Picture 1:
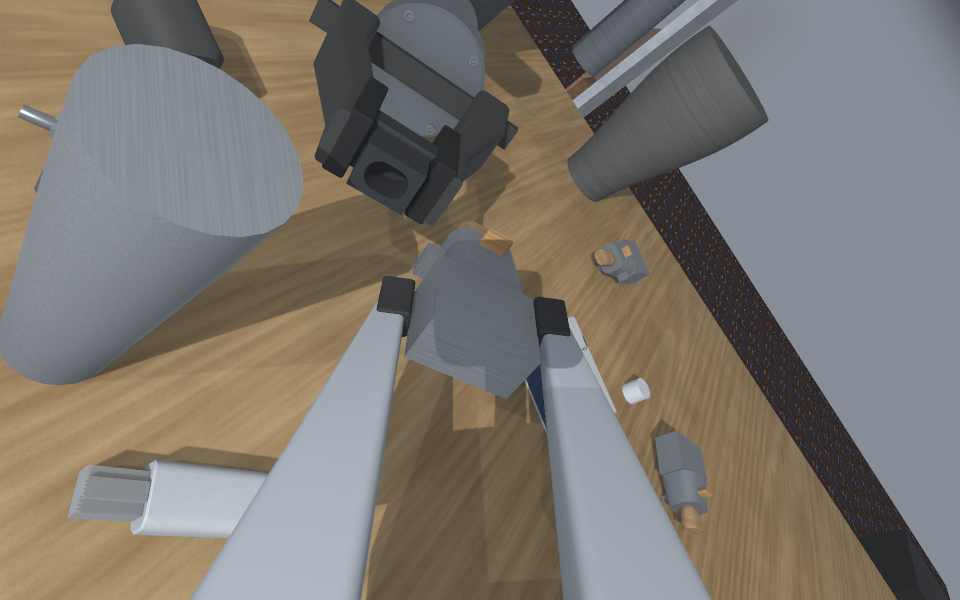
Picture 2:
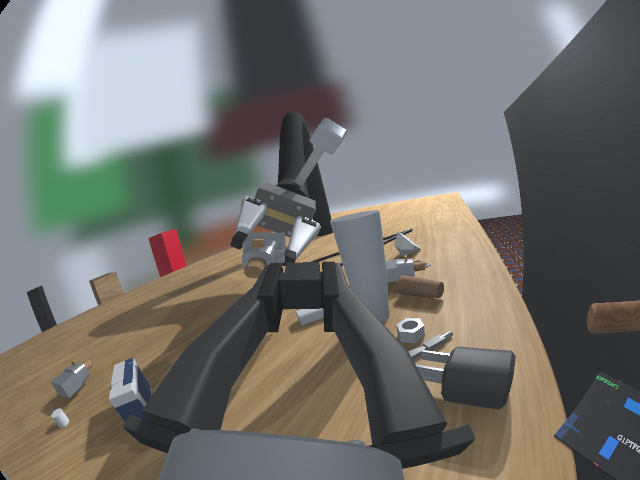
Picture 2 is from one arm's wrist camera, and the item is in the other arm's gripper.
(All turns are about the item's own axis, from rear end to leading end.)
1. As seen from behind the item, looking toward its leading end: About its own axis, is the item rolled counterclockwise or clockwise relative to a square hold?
clockwise
